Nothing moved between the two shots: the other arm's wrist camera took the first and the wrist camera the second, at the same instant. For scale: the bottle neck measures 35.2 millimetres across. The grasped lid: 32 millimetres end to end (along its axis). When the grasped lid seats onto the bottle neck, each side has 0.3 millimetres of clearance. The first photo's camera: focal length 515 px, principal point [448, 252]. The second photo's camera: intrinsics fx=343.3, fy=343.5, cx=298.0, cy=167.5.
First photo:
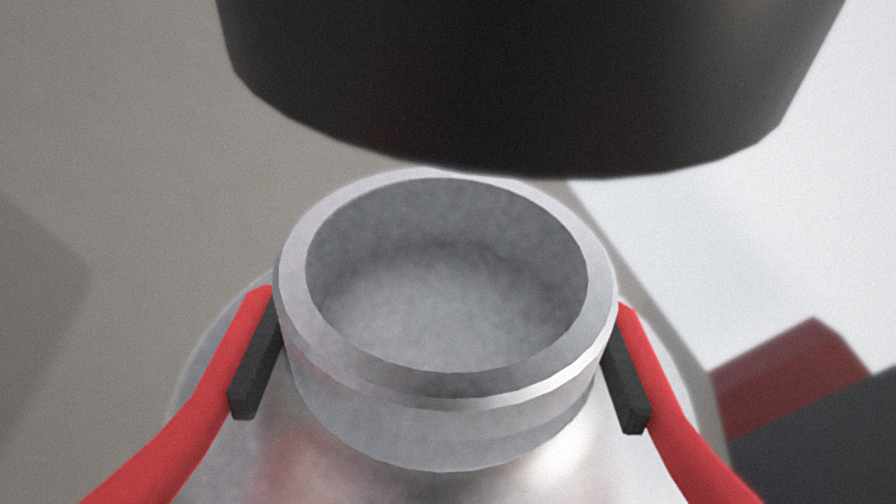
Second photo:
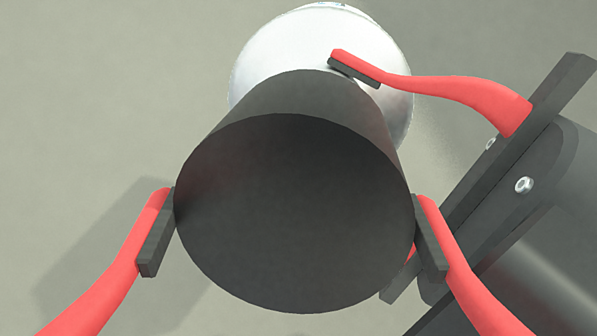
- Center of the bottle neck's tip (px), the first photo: [448, 255]
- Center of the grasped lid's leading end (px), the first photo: [504, 37]
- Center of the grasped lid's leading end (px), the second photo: [307, 151]
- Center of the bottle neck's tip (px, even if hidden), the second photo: [313, 132]
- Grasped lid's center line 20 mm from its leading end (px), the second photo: [297, 193]
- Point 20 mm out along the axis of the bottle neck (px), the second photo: [308, 161]
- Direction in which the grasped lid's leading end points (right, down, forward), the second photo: [0.11, -0.45, 0.88]
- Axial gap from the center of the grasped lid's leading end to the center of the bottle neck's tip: 21.8 mm
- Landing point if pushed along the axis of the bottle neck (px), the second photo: [313, 122]
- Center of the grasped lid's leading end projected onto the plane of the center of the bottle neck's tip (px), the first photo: [477, 247]
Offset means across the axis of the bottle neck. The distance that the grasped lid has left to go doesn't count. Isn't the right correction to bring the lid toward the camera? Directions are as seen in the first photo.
Yes
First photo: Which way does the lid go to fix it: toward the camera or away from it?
Toward the camera, 1.7 mm.
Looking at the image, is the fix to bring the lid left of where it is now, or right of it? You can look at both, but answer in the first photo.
The fix is to bring it left.
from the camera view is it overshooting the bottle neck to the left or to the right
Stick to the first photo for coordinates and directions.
to the right
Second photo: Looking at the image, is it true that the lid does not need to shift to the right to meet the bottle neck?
No
